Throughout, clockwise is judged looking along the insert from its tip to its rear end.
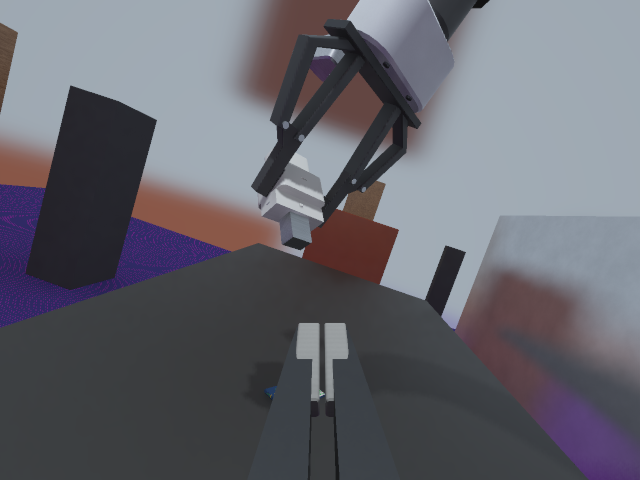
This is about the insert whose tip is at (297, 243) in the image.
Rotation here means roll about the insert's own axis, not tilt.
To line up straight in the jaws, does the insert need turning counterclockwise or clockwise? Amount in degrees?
9° clockwise
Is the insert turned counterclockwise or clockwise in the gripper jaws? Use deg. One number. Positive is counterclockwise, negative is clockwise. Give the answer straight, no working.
9
